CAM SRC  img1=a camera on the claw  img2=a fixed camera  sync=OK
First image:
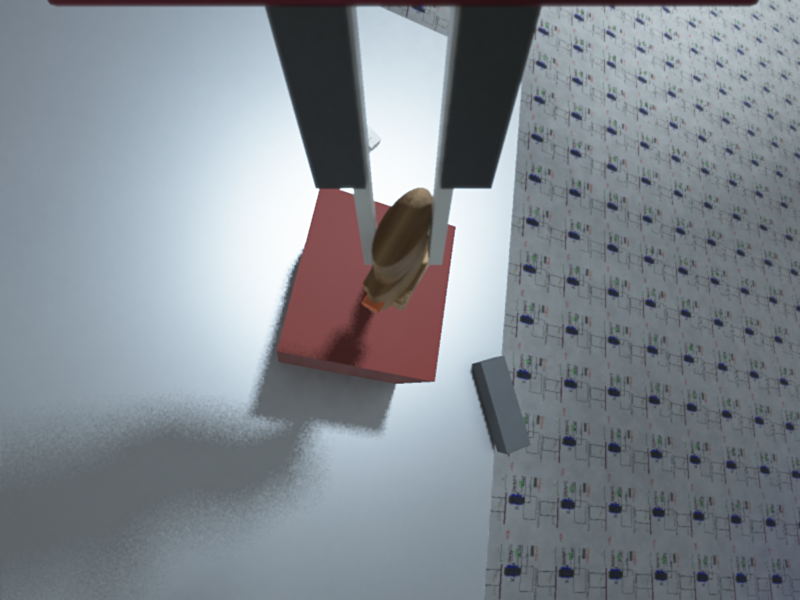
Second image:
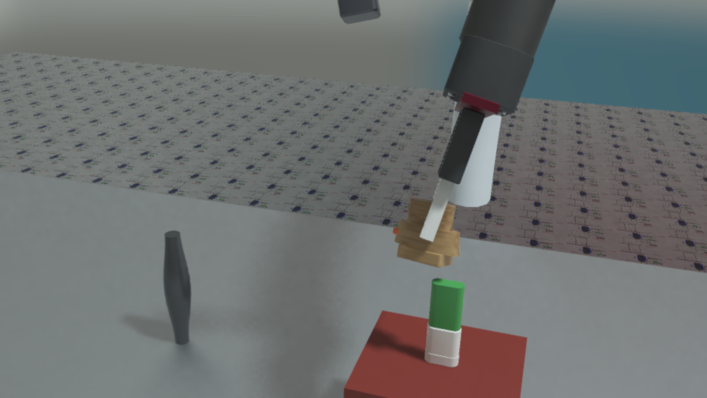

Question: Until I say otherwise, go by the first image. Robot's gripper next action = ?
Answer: Swing the held object's top 17° right and 4° down in the image, pivoting on its bottom. Twist it 20° counterclockwise, as seen from its top. Move the held object 8 mm right and 18 mm up in the image. Then push it straight on.
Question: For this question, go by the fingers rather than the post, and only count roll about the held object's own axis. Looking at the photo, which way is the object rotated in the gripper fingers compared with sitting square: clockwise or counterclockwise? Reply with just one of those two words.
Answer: clockwise
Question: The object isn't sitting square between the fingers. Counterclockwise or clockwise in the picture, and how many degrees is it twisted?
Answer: Clockwise, 29°
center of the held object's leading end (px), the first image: [401, 270]
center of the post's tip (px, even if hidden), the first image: [408, 245]
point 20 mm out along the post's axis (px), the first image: [421, 229]
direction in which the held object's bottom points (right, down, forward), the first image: [-0.02, 0.29, 0.96]
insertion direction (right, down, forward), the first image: [-0.31, 0.21, 0.93]
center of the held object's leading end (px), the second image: [424, 260]
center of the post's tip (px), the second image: [448, 283]
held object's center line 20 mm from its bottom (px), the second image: [427, 233]
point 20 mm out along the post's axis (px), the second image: [450, 258]
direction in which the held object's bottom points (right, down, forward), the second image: [-0.12, 0.98, 0.13]
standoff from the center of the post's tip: 12 mm
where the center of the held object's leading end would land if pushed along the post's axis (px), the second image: [423, 275]
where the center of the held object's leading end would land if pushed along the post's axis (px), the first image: [393, 277]
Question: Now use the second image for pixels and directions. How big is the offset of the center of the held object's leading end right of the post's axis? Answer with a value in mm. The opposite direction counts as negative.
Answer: -18
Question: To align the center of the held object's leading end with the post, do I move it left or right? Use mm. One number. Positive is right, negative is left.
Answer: 18
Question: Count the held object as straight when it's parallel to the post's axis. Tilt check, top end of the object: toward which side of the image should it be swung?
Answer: Left
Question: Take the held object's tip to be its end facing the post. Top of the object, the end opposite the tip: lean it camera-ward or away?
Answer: Camera-ward
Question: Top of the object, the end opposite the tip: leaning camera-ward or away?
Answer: Away
